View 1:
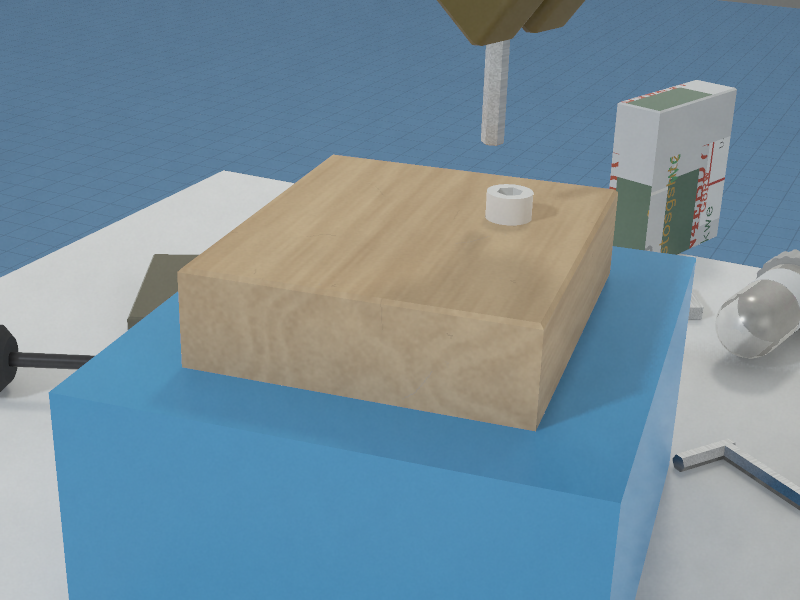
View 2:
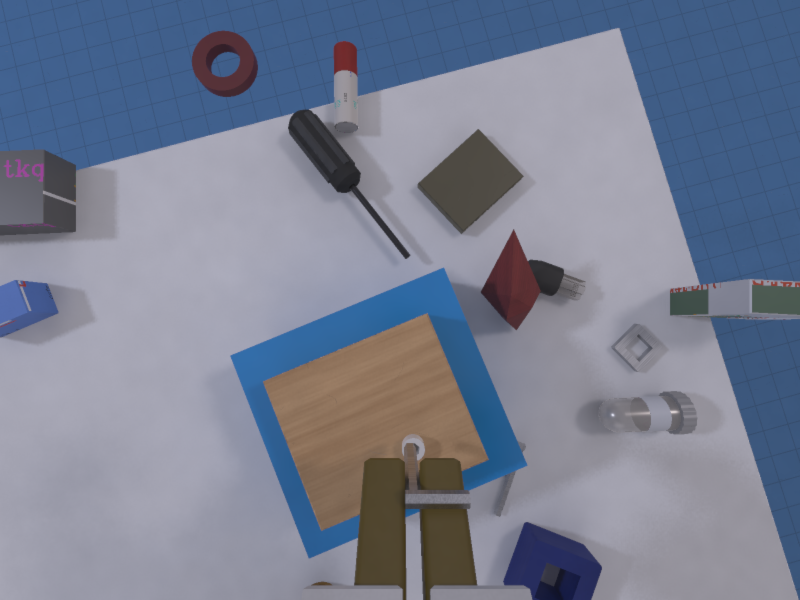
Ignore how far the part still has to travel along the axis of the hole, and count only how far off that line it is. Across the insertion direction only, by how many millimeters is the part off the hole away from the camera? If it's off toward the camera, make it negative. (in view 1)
+0.8 mm
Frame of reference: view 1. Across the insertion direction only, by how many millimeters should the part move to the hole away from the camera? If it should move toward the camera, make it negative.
-0.8 mm
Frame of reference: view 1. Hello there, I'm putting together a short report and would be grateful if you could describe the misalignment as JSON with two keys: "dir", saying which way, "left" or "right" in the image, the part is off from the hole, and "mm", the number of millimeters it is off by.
{"dir": "left", "mm": 4.1}
